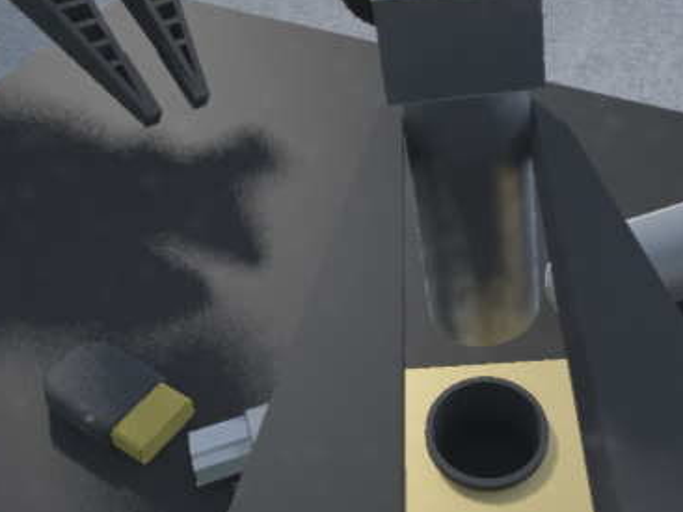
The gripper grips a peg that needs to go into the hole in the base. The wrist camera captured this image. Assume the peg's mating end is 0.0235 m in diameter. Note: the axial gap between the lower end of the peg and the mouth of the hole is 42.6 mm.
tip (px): (483, 302)
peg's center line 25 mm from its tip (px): (475, 213)
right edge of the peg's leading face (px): (539, 301)
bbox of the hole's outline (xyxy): [432, 381, 541, 478]
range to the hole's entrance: 23.5 cm
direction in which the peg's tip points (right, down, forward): [0.08, 0.85, 0.52]
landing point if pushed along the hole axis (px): (482, 426)
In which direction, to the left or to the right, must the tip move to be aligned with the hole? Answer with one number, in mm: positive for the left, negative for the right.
-1
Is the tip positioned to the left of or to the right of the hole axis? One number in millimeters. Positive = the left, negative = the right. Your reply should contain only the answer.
1
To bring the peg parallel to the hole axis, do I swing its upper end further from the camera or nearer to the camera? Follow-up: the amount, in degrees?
1° nearer
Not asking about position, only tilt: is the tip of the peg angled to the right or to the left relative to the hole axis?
right
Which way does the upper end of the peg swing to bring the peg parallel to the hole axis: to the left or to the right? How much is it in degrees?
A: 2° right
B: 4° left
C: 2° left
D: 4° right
D
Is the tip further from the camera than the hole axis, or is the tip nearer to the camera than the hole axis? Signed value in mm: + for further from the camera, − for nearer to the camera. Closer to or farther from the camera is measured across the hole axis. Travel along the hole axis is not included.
0
